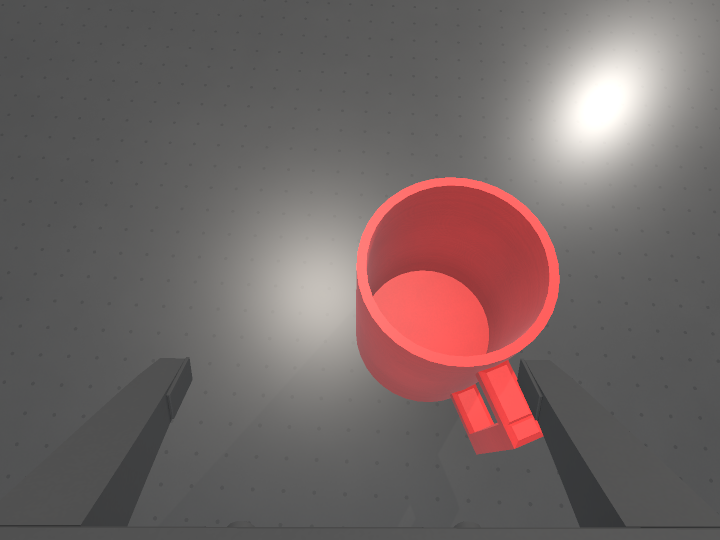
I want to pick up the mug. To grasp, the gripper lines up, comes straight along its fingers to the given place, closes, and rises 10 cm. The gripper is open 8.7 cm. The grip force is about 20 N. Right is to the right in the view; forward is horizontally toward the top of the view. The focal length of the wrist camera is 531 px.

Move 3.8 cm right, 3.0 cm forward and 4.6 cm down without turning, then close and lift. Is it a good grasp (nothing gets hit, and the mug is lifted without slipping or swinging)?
Yes.

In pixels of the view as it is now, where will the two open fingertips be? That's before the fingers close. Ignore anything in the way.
(339, 310) and (575, 311)

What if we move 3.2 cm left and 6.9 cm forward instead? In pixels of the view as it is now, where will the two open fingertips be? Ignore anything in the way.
(113, 145) and (393, 147)

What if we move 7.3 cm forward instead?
(217, 135) and (493, 137)

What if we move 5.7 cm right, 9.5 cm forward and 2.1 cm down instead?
(391, 119) and (626, 121)

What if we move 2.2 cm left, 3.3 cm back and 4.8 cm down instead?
(154, 494) and (419, 495)
